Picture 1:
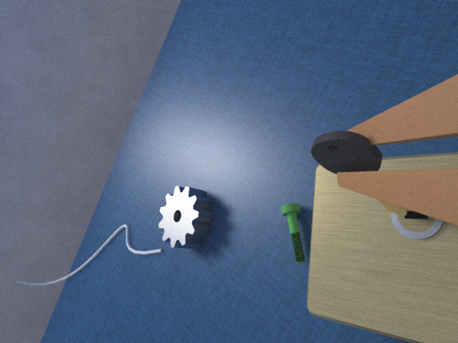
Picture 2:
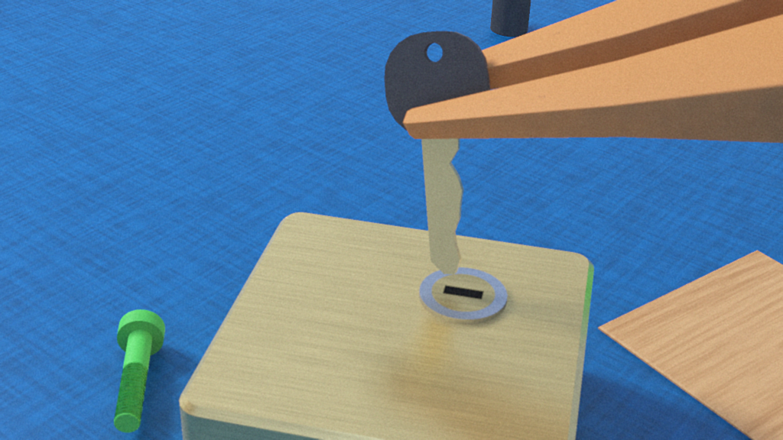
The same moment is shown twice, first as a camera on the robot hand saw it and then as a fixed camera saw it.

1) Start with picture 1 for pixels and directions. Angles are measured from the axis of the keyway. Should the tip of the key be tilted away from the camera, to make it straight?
Yes
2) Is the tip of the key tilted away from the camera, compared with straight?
No
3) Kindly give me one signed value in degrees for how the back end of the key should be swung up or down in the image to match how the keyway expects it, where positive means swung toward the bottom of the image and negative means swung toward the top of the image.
+16.1°
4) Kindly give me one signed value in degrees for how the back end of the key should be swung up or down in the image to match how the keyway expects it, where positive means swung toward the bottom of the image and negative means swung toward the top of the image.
+16.1°
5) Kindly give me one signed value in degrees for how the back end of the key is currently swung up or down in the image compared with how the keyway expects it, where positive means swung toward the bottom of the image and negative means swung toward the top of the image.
-16.1°
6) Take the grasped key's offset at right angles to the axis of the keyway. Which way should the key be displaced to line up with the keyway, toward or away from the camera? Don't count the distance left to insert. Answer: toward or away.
toward
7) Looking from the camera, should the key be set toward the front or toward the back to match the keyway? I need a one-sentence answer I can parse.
It should be set toward the front.
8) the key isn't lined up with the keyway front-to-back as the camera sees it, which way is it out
back, away from the camera
